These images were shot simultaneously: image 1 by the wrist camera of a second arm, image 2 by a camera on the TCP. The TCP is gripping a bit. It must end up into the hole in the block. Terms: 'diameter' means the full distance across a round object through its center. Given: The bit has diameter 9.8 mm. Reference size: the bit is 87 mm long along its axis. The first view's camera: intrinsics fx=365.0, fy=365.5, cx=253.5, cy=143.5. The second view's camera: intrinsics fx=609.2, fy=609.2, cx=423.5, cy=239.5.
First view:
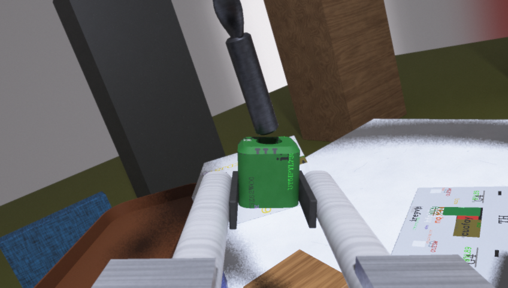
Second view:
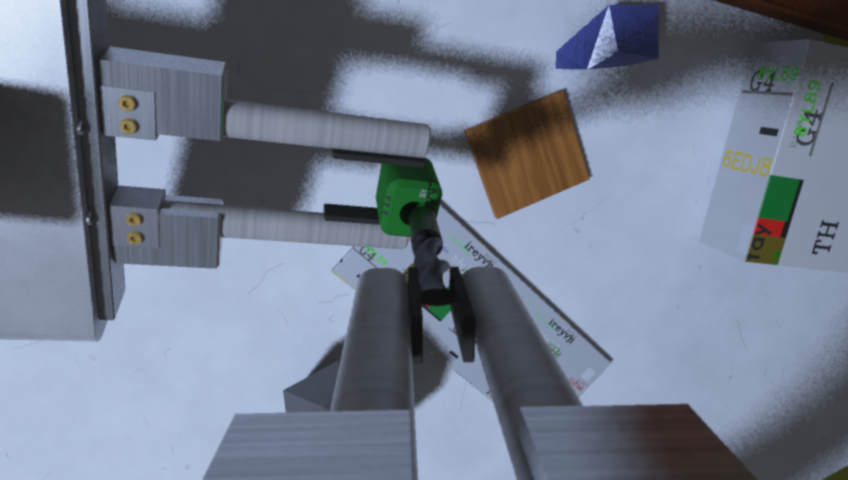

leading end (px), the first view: (267,130)
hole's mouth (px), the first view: (269,141)
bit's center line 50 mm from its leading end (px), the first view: (227,5)
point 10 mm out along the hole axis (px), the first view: (269,116)
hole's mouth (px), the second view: (413,213)
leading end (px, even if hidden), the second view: (422,218)
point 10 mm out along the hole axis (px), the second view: (417,227)
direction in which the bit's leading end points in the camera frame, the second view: [-0.04, -0.24, 0.97]
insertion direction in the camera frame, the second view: [-0.15, -0.54, 0.83]
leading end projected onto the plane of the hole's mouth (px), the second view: (420,213)
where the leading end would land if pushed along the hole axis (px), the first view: (267,139)

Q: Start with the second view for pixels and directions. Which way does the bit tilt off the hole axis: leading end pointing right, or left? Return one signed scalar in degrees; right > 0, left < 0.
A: +1.4

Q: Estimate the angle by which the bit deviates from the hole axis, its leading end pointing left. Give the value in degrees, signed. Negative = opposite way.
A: -1.4

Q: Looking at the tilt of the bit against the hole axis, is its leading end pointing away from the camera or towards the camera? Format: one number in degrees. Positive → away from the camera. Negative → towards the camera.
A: +19.9

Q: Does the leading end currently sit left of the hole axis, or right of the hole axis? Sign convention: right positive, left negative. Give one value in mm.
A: +2.7

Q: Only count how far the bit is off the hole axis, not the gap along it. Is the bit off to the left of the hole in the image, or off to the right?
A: It's off to the right.

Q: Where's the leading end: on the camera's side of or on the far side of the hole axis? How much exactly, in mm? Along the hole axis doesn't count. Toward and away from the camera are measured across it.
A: far side, 0.7 mm

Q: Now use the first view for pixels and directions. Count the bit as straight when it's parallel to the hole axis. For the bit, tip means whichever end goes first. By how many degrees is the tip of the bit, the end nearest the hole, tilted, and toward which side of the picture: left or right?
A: 16.9° to the right

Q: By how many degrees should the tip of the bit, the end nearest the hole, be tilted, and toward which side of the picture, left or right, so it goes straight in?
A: 16.9° to the left
